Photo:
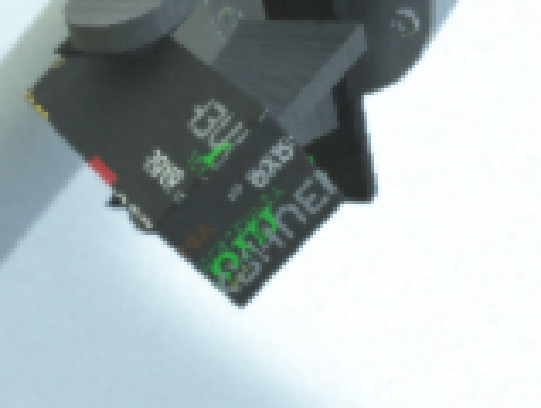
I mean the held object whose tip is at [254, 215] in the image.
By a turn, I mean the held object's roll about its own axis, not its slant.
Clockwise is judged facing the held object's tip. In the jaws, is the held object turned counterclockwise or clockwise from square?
counterclockwise
